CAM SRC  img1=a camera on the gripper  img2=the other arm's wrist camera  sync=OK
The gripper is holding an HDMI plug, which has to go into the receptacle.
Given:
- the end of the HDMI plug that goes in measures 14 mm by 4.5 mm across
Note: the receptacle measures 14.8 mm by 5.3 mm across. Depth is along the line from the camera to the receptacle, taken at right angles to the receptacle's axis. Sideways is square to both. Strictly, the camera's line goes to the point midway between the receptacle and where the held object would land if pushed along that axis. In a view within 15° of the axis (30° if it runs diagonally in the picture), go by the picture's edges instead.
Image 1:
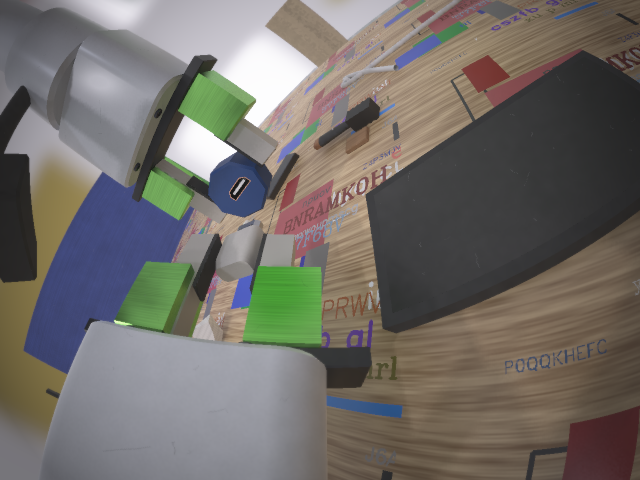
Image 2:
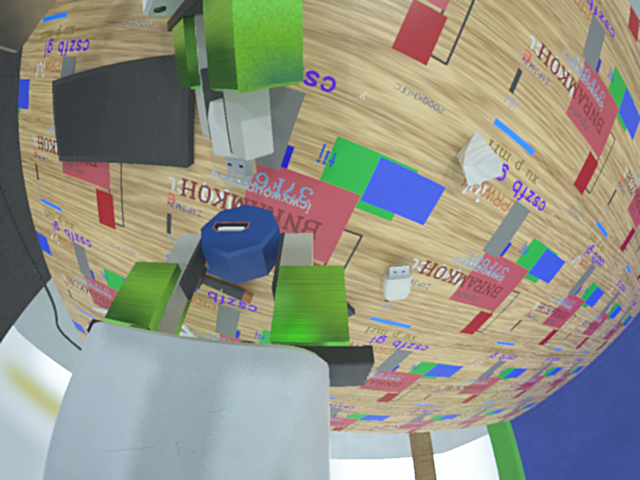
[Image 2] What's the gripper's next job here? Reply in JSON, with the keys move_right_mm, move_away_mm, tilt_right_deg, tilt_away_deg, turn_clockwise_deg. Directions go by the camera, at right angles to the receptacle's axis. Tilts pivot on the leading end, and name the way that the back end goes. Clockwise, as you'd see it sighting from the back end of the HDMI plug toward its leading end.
{"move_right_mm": -8.6, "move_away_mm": -11.6, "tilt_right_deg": 0, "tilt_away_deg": 0, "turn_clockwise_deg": -25}
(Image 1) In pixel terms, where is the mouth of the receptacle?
(238, 188)
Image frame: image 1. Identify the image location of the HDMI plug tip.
(249, 226)
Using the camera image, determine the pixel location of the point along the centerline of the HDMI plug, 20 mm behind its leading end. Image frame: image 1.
(239, 253)
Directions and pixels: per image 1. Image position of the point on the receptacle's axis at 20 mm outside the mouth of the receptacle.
(227, 208)
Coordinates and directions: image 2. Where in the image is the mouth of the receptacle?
(230, 226)
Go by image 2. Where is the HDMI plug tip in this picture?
(240, 172)
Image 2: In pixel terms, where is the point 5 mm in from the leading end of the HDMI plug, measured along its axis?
(238, 161)
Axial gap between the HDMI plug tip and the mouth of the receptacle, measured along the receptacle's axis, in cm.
1.74 cm
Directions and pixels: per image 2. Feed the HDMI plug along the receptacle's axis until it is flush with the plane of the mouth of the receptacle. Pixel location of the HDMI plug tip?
(246, 207)
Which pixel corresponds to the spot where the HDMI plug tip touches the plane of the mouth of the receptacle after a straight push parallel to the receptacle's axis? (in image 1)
(256, 206)
